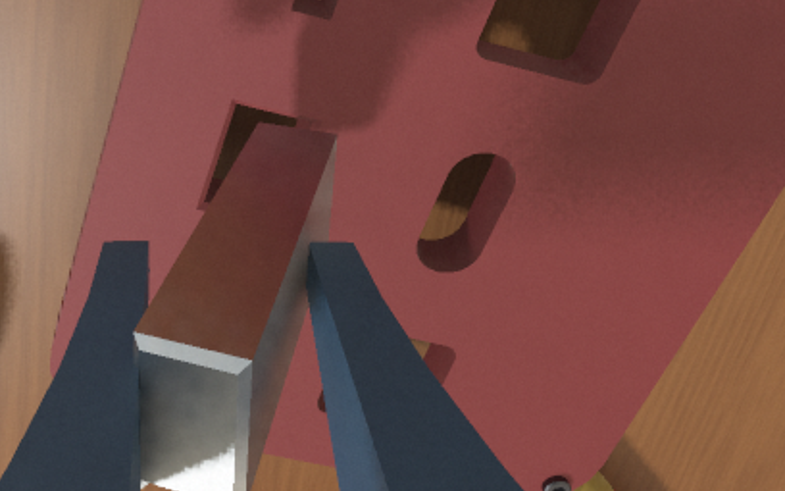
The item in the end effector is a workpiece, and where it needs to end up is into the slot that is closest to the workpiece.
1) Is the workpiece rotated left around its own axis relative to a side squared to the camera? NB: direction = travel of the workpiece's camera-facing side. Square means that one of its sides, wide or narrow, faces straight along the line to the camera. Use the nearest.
Yes
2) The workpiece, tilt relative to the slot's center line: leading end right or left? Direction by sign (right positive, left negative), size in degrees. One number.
17.9
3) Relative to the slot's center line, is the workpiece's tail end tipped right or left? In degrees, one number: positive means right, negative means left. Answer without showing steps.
-17.9
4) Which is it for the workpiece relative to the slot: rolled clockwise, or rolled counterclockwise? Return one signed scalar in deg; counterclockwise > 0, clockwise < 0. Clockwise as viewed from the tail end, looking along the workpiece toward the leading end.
14.8
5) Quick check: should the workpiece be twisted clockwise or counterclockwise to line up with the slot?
clockwise
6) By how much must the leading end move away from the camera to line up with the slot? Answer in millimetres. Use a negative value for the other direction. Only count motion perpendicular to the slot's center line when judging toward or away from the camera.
4
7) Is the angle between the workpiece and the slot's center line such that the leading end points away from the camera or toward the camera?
Away
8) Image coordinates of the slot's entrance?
(257, 166)
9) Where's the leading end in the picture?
(295, 179)
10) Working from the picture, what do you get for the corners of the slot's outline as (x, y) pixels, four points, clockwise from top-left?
(236, 106), (313, 125), (277, 222), (204, 205)
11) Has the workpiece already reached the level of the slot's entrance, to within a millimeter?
No
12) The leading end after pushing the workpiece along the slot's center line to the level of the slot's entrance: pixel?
(284, 134)
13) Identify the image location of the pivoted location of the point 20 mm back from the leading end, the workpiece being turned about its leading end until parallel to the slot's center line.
(321, 291)
